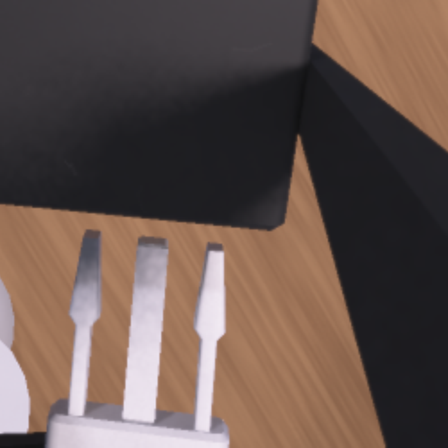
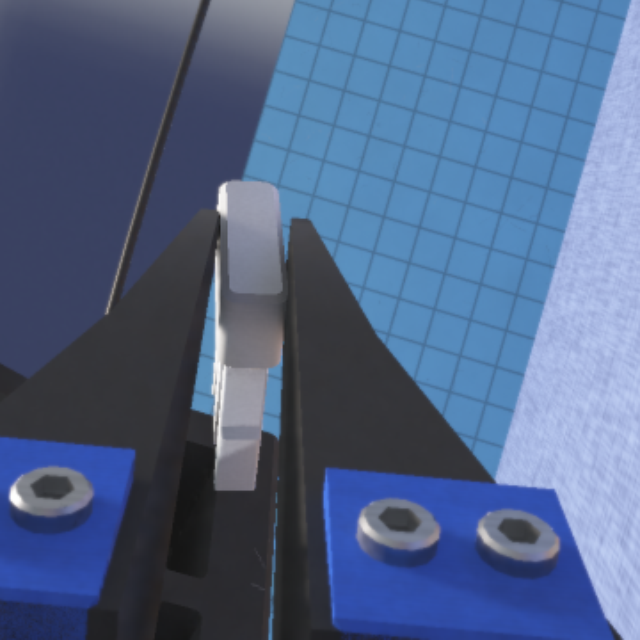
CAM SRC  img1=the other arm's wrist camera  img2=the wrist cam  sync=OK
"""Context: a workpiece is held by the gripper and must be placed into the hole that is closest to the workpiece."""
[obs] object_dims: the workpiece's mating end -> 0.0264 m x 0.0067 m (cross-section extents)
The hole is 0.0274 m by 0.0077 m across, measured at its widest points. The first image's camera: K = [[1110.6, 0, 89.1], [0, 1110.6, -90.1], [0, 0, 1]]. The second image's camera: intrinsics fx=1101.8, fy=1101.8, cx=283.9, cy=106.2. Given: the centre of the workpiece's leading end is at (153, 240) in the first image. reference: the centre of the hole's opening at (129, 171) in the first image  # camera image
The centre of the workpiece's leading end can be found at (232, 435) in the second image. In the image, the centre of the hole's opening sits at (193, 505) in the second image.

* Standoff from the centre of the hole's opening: 13.1 mm
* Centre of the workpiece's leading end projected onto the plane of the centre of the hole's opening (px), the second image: (207, 482)
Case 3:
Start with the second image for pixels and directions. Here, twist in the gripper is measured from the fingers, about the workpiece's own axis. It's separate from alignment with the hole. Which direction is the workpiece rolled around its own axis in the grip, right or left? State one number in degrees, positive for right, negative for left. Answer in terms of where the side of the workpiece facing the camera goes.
6
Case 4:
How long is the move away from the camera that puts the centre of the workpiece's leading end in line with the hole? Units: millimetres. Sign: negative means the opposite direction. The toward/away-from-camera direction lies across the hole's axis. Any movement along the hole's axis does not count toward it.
-6.0
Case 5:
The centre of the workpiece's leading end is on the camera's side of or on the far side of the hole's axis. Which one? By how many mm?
Far side, 6.0 mm
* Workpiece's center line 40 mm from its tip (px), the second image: (250, 251)
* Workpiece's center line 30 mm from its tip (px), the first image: (138, 420)
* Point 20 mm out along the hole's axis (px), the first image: (116, 280)
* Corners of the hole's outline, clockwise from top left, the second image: (182, 438), (221, 450), (206, 580), (162, 568)
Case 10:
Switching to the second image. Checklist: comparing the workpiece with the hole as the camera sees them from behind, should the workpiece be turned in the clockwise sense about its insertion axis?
Yes
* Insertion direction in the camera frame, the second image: [-0.36, 0.80, 0.49]
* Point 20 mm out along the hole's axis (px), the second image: (232, 430)
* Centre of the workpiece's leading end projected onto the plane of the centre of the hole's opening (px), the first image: (162, 169)
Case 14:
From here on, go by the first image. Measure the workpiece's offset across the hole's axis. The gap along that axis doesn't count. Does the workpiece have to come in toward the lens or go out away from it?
in
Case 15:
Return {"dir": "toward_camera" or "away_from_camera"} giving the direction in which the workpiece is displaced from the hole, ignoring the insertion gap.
{"dir": "away_from_camera"}
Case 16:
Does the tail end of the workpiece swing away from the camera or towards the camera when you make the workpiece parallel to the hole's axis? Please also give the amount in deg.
Away, 16 deg
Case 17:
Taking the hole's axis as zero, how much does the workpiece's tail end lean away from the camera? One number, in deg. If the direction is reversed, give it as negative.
-16
